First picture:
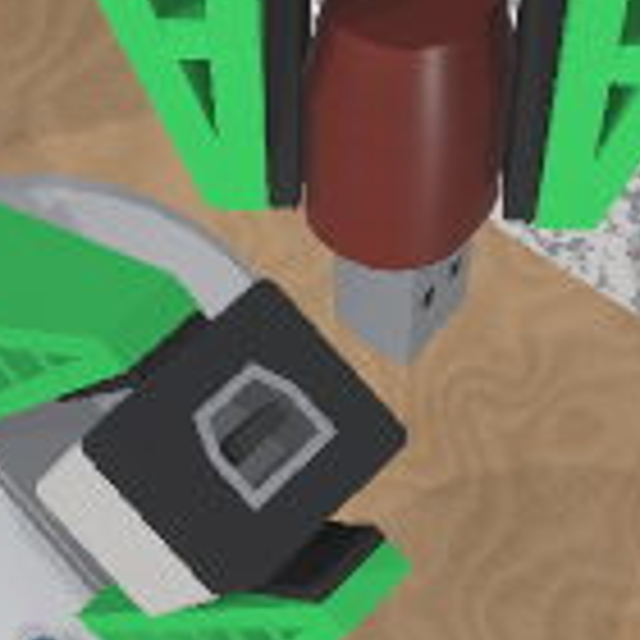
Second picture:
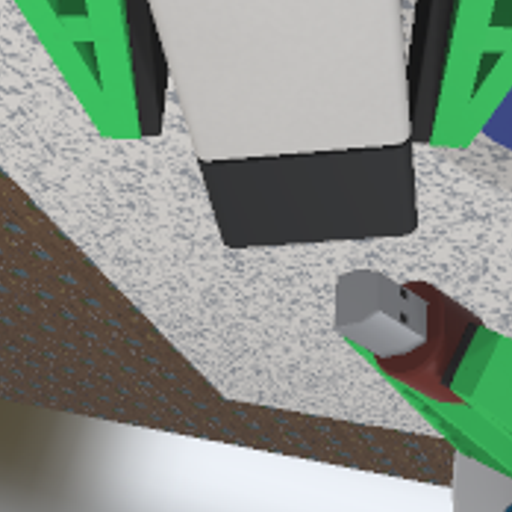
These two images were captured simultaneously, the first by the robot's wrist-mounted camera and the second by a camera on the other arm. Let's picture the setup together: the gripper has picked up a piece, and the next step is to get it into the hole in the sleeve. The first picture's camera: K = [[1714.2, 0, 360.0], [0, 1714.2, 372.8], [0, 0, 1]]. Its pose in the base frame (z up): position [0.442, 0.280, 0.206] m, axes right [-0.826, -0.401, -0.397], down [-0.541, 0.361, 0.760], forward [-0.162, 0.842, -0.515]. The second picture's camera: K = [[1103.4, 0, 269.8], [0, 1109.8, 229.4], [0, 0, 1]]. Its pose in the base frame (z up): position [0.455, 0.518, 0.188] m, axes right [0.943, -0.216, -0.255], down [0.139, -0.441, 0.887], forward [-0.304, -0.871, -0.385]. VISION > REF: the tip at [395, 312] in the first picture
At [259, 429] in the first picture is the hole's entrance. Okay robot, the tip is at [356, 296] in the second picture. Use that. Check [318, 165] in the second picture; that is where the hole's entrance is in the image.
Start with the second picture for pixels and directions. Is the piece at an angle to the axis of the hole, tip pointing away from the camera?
No
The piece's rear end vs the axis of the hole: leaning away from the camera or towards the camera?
Away
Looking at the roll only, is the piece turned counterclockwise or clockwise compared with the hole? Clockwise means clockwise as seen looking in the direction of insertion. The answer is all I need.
Counterclockwise
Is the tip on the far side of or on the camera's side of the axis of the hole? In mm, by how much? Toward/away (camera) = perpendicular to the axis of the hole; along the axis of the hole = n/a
Far side, 4.2 mm
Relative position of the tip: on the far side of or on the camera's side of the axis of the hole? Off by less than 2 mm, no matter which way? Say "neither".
Far side
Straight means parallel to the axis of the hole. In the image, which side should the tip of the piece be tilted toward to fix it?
Right
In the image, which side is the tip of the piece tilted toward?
Left
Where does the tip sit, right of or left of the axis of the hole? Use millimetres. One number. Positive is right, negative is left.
1.8
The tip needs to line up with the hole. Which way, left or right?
Left
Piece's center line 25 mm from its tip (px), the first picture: [410, 54]
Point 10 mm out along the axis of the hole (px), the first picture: [289, 411]
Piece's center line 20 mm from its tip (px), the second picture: [436, 345]
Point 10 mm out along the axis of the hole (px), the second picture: [329, 223]
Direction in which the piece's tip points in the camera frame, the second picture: [-0.63, -0.39, -0.67]
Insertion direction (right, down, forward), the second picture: [-0.16, -0.62, -0.77]
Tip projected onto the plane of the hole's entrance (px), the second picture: [329, 135]
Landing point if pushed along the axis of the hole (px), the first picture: [284, 388]
